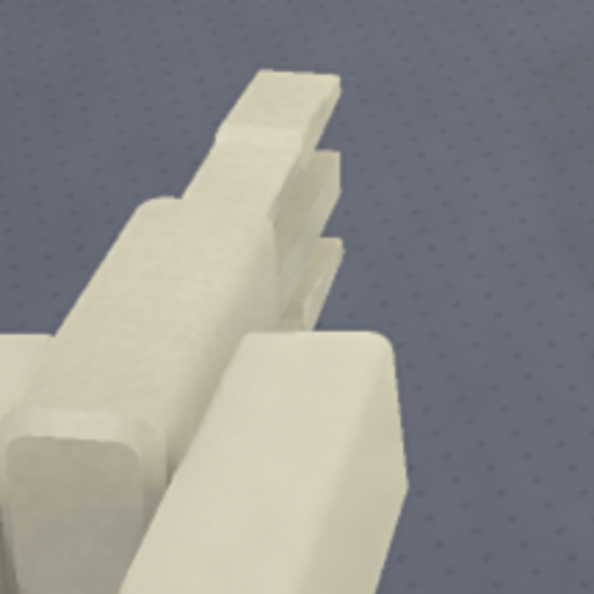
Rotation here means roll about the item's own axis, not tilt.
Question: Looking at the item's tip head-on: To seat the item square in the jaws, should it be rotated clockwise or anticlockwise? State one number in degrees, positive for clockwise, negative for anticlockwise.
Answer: 5
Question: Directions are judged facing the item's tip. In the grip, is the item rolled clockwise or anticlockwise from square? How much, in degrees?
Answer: Anticlockwise, 5°
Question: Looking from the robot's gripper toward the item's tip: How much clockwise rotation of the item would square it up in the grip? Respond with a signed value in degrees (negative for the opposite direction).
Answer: -5
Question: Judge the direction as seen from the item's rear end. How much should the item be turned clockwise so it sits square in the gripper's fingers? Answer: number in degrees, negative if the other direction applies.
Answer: -5
